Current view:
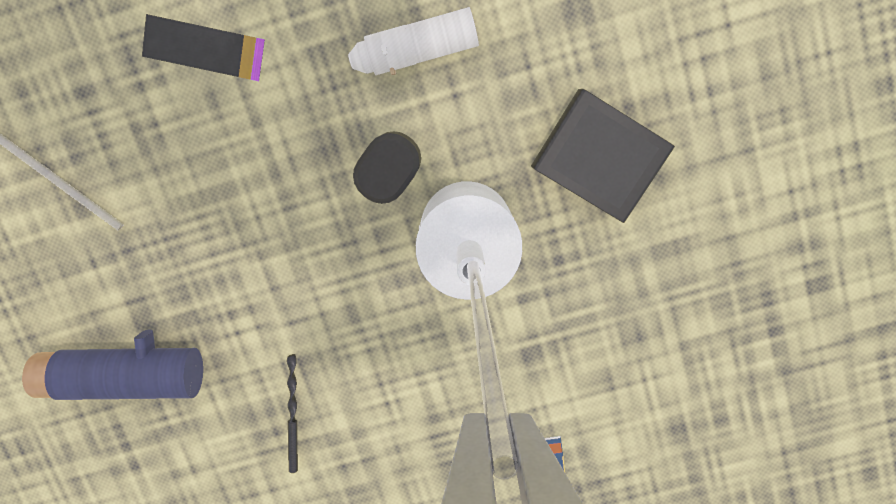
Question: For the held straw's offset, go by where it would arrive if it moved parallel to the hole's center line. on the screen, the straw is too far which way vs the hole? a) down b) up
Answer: b
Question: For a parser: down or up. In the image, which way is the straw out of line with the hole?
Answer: up
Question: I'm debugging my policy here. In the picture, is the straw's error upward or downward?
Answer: Upward
